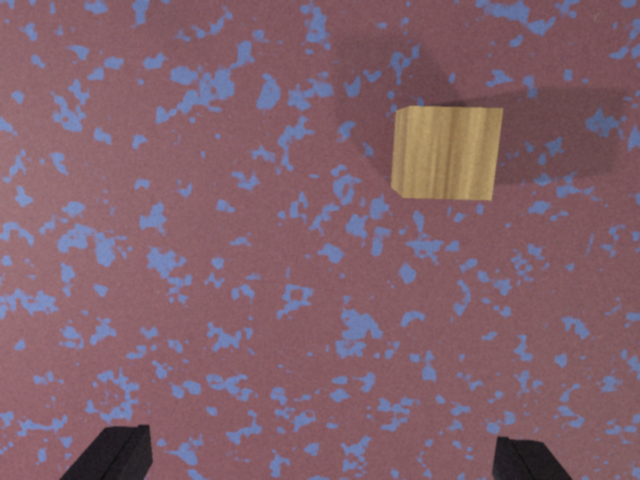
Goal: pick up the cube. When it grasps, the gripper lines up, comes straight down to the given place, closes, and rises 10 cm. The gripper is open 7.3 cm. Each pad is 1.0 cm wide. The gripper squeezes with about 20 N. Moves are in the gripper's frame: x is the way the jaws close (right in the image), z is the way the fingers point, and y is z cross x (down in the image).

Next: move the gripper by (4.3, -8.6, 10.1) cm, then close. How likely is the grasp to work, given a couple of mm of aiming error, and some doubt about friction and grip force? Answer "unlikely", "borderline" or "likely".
unlikely

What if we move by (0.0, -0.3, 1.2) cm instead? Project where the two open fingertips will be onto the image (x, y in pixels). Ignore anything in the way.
(171, 397) and (476, 407)

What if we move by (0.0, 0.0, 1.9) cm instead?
(182, 390) and (465, 399)

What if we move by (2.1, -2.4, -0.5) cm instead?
(243, 356) and (636, 368)

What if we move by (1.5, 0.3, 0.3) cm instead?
(223, 445) and (553, 456)
